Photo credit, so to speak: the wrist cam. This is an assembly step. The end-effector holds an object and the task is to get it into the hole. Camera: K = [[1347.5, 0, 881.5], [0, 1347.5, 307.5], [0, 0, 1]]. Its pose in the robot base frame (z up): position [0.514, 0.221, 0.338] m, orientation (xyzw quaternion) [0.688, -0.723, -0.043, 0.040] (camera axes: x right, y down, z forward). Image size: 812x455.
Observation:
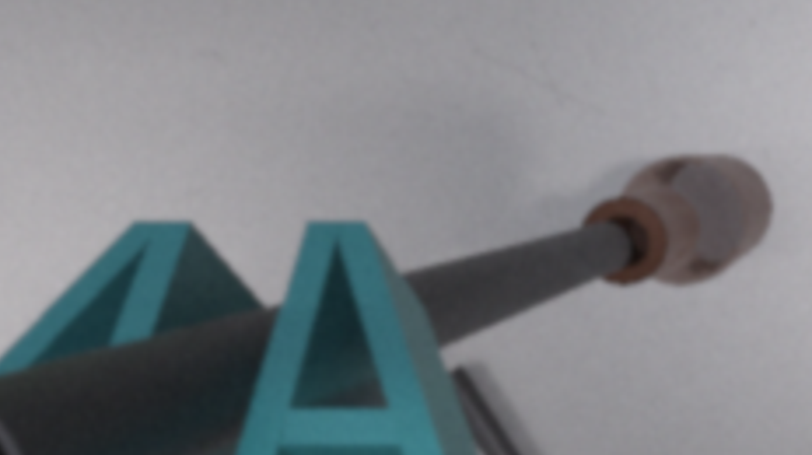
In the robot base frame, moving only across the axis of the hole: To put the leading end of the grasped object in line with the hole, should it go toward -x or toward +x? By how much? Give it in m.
0.0002 m +x

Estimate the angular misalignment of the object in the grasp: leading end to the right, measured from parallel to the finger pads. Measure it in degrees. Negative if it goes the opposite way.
0

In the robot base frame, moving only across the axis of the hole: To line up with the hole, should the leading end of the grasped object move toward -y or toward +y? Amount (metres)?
0.0007 m -y

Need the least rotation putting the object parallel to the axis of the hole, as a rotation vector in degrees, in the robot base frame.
[0, 0, 0]

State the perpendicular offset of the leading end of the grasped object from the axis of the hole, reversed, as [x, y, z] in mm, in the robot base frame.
[0.2, -0.7, 0.0]

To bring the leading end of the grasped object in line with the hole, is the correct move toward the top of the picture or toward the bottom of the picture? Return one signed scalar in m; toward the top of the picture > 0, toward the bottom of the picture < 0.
0.0002
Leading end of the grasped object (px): [604, 248]
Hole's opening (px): [622, 241]
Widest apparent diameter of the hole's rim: 55 px
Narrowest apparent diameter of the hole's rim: 53 px
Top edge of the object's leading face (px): [603, 222]
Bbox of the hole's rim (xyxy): [595, 214, 649, 268]
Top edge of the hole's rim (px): [621, 214]

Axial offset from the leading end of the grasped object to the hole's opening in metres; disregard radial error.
Can't tell exactly when looking along the axis: roughly 0.0000 to 0.0180 m. A look from the side would help.
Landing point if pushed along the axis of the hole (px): [618, 243]
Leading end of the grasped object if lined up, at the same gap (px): [608, 246]
